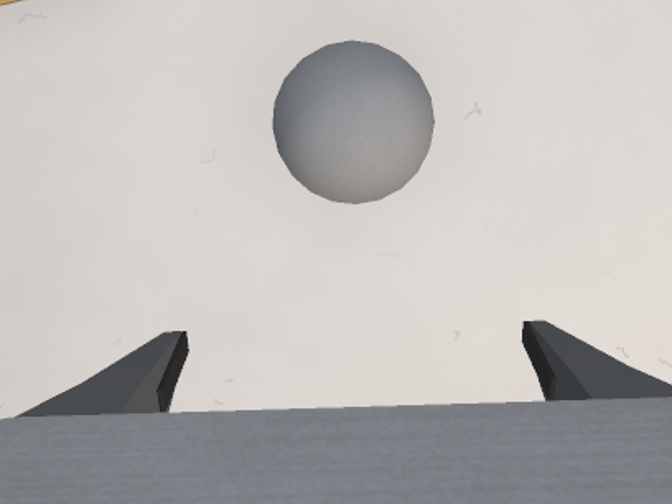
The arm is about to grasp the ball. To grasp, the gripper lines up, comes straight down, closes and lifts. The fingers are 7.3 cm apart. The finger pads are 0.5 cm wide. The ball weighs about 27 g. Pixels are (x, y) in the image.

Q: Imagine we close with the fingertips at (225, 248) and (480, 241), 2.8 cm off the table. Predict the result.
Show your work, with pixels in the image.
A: Way in: clear.
Between the pads: nothing. They close 1.0 cm to the side of it.
Answer: The fingers miss it, and close on air.
